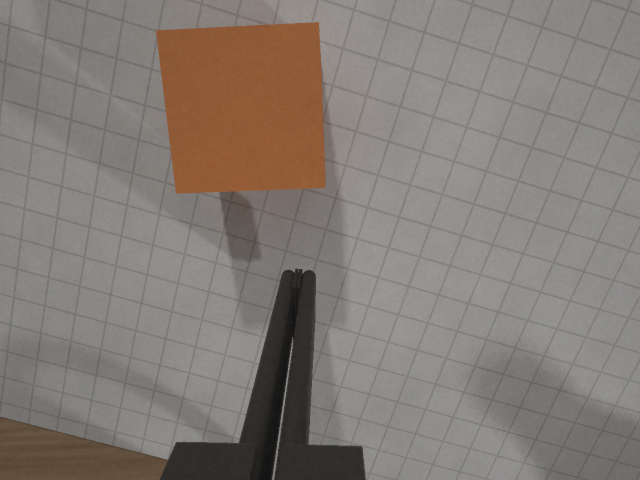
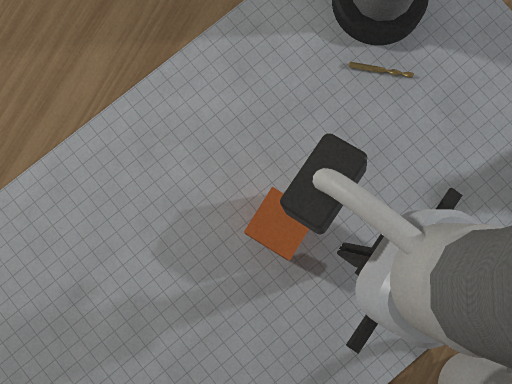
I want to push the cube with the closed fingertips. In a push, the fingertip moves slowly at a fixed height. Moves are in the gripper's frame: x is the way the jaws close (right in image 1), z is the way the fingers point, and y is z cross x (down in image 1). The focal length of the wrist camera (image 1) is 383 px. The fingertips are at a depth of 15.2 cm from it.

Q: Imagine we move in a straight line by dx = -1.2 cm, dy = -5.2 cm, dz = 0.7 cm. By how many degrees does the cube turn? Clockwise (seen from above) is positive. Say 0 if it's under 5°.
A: 0

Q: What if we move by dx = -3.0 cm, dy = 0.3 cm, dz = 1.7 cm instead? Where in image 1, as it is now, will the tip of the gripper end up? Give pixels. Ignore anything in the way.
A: [235, 280]

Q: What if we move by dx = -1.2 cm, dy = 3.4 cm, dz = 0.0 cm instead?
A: [271, 363]

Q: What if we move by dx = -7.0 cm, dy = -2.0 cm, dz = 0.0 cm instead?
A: [114, 245]

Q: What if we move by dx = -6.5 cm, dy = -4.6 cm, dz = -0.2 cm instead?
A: [112, 177]

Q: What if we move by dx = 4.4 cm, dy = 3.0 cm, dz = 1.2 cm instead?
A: [397, 342]
